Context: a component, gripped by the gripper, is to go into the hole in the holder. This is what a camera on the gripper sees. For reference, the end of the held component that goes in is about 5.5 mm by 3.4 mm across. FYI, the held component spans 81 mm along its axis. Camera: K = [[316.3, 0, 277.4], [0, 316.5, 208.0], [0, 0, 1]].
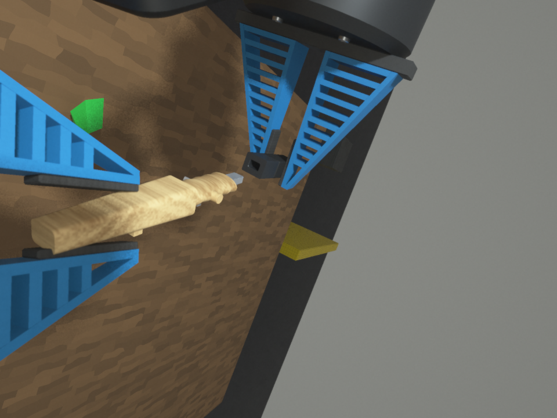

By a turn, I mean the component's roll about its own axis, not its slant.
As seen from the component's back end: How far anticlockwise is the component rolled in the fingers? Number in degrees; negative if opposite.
-25.1

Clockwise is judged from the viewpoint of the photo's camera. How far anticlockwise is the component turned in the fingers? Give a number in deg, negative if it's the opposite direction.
-25.1

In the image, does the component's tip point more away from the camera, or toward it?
away
